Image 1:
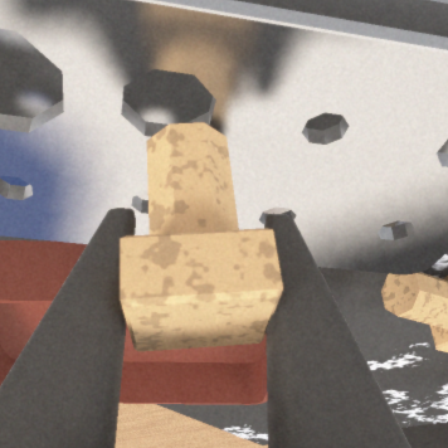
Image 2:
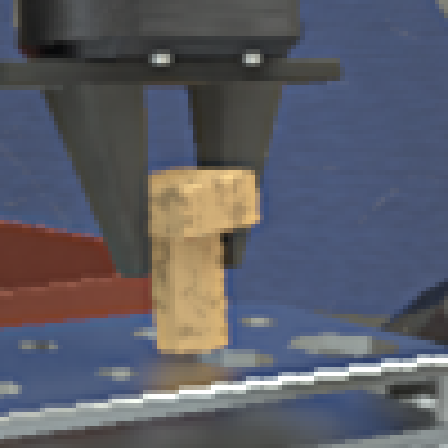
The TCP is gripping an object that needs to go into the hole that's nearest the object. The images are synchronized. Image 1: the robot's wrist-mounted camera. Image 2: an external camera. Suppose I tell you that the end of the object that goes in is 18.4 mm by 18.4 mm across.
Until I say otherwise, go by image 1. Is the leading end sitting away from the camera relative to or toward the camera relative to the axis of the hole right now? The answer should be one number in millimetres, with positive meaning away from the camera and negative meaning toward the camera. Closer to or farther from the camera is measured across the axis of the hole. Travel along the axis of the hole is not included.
10.8
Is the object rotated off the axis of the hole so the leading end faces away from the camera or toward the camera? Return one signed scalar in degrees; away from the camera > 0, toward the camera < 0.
-4
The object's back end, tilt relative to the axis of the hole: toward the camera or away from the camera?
Away
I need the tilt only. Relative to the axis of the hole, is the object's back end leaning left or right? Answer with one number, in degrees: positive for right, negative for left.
5
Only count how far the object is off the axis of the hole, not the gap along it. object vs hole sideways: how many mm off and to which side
4.7 mm, right
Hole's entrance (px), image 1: (167, 107)
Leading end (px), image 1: (186, 149)
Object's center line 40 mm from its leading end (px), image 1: (199, 310)
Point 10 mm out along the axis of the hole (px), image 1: (166, 140)
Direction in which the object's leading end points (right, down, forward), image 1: [-0.08, -0.85, 0.53]
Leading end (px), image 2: (193, 344)
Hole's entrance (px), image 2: (235, 358)
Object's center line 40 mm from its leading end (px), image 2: (180, 190)
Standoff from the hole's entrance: 2.5 mm
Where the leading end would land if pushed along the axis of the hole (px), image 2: (192, 353)
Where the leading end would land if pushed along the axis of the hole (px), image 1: (187, 141)
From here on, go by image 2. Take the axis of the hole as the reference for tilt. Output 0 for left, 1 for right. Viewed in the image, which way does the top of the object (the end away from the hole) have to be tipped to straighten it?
1
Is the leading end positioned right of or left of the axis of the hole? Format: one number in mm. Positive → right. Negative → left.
-10.9
